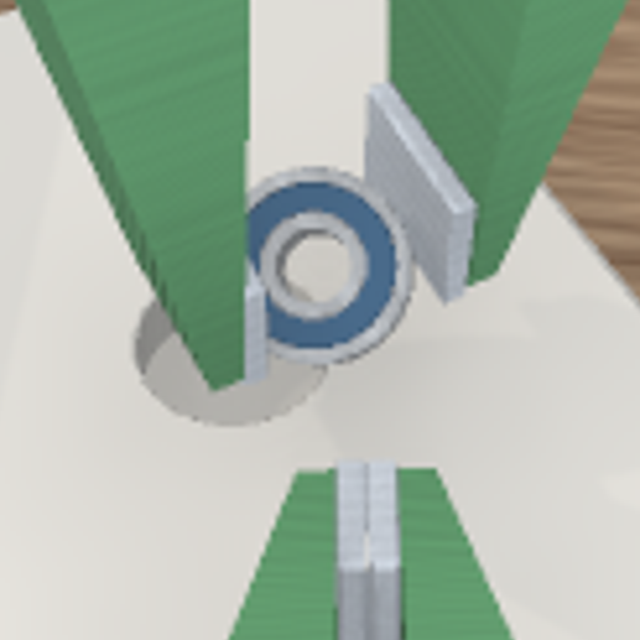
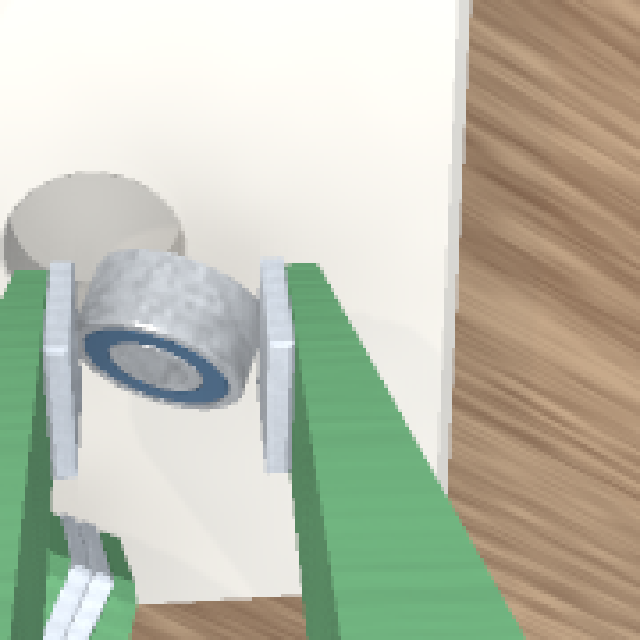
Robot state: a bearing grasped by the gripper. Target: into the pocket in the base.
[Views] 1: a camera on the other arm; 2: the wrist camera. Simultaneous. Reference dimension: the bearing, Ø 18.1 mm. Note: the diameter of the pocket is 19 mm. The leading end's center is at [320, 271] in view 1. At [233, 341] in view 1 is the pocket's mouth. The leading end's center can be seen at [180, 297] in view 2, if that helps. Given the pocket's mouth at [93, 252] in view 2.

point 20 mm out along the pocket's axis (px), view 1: [226, 211]
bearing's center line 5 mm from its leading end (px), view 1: [316, 268]
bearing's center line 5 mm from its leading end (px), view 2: [165, 340]
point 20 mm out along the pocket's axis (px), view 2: [87, 369]
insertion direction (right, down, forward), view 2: [-0.04, -0.55, 0.84]
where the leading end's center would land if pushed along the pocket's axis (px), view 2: [179, 258]
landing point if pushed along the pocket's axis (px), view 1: [319, 315]

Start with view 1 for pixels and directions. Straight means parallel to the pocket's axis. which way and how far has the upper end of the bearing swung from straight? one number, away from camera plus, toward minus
-33.4°

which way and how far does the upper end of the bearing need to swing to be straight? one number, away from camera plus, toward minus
+33.4°

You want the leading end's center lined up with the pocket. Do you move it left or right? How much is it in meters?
left, 0.0085 m

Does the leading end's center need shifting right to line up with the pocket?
no

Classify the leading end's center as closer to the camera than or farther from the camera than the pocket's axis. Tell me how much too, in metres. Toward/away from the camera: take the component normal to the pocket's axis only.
farther, 0.0030 m

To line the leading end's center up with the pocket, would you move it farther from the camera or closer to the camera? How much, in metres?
closer, 0.0030 m
